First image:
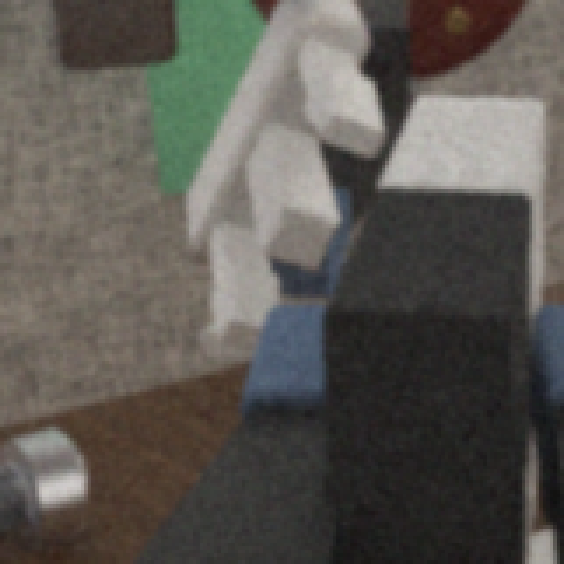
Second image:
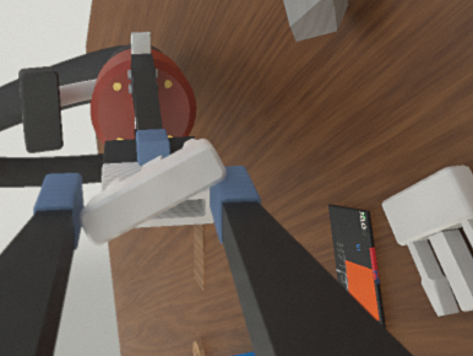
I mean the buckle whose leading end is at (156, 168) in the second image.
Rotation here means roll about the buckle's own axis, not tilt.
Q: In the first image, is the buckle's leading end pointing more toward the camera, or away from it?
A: toward
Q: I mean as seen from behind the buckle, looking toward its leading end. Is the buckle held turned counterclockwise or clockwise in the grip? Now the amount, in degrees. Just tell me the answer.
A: counterclockwise, 26.0°
